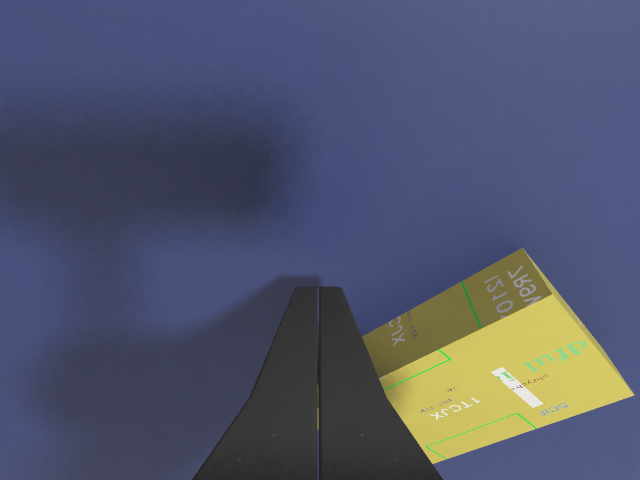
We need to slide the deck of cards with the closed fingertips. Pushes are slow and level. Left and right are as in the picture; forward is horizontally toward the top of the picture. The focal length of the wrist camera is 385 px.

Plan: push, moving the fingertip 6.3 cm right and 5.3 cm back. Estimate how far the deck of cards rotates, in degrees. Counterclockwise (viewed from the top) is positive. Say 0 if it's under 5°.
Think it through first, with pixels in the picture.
The push goes from [318, 292] to [487, 391].
In the picture, it goes mostly right.
The center of mass is at [451, 382]. Projected to the push's height, it's at [453, 389].
The push's line passes above the center of mass.
Pushing right, above the center of mass, turns it clockwise.
Answer: -30

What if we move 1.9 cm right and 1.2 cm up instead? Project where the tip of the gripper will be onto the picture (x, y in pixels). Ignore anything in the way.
[389, 325]

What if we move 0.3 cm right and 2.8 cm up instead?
[330, 381]
